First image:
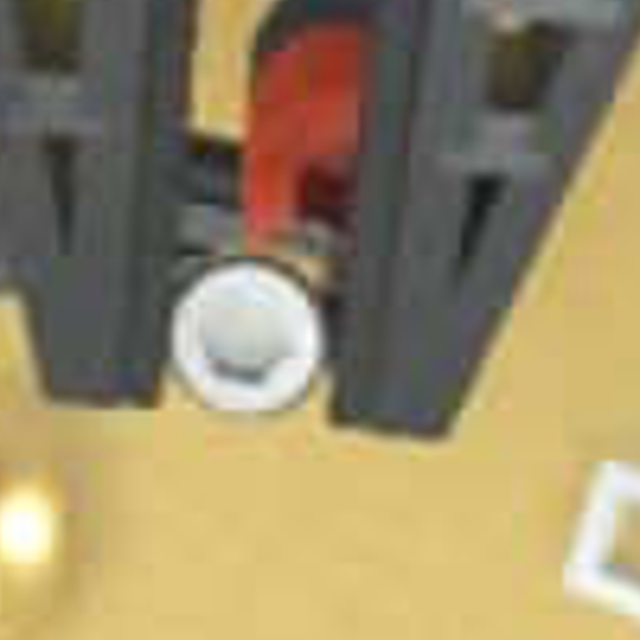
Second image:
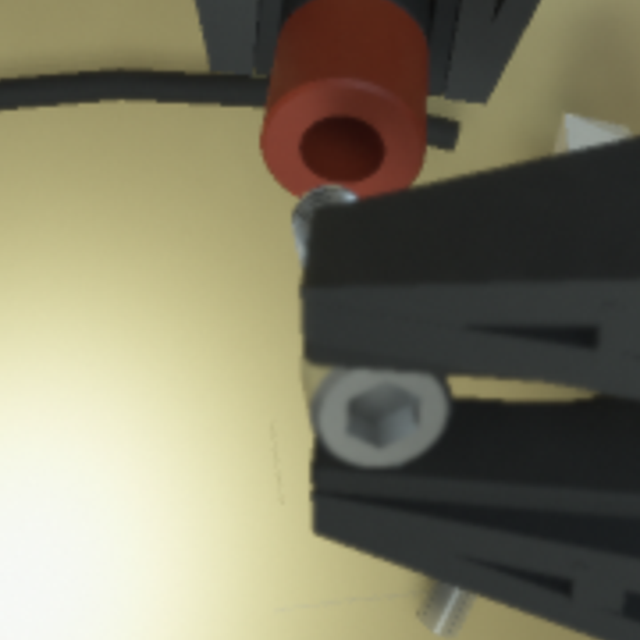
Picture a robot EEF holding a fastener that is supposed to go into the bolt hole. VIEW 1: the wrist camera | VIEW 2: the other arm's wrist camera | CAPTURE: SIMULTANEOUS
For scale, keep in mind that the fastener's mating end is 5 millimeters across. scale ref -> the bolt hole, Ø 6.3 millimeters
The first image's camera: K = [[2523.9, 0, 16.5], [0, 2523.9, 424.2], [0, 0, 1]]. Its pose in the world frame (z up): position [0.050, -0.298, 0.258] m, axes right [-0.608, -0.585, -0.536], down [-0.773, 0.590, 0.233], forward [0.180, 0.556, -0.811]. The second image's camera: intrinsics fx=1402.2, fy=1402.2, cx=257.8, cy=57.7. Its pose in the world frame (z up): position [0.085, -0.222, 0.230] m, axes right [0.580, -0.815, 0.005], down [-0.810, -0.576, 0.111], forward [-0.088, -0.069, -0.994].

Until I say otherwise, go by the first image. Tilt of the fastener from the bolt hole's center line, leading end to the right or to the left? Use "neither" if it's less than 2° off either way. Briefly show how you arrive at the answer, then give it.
Leading end at (303, 266)
20 mm back along its center line: (246, 337)
If it were straight, that would be at (303, 436)
The difference has a component of 54.2 px to the left
At about 21.93 px/mm, that's 54.2 / 21.93 = 2.5 mm
Its back end leans asin(2.5 / 20) = 7° that way, so its leading end points to the right
Answer: right
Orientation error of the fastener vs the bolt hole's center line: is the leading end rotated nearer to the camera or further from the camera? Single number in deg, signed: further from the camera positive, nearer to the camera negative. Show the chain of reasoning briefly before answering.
Leading end at (303, 266)
20 mm back along its center line: (246, 337)
If it were straight, that would be at (303, 436)
The difference has a component of 92.9 px nearer to the camera
At about 19.66 px/mm, that's 92.9 / 19.66 = 4.7 mm
Its back end leans asin(4.7 / 20) = 14° that way, so its leading end points further from the camera
Answer: 14
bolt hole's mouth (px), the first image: (349, 194)
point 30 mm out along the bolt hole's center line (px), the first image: (360, 433)
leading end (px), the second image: (327, 215)
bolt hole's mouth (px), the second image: (342, 150)
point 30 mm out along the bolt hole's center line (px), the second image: (307, 481)
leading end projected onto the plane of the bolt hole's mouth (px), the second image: (338, 121)
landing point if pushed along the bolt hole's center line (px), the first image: (303, 194)
